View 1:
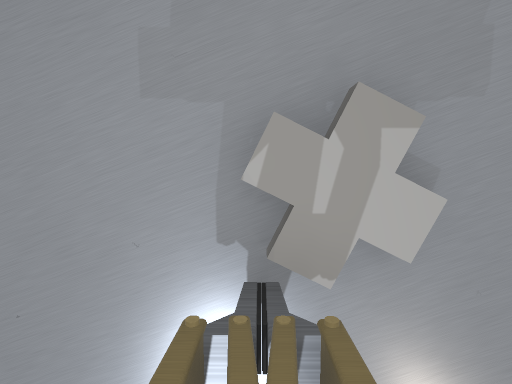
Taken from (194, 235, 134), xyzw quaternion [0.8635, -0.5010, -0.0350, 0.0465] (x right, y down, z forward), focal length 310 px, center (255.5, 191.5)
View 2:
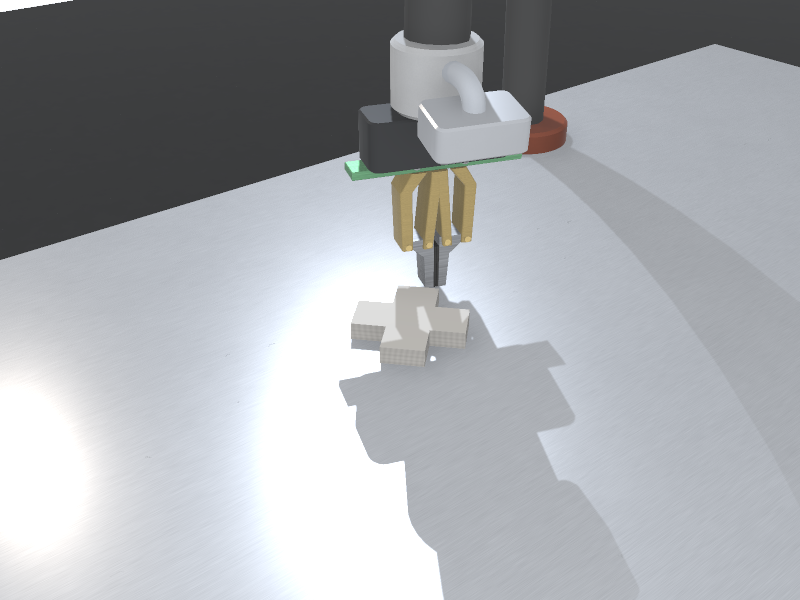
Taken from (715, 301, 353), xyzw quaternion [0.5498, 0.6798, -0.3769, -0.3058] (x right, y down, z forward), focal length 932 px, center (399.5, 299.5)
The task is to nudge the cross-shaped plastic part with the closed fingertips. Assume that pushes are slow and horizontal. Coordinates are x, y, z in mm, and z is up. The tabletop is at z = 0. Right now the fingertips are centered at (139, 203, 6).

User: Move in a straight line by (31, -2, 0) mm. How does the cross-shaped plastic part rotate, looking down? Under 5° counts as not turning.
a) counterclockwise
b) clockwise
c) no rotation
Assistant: c
